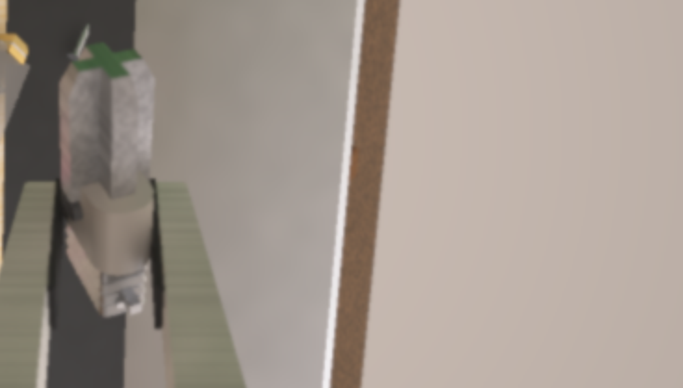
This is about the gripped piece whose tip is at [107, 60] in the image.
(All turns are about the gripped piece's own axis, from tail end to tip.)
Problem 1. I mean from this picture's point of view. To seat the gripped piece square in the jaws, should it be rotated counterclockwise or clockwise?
Clockwise
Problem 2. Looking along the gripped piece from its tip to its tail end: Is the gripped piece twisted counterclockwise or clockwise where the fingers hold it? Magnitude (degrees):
23 degrees counterclockwise
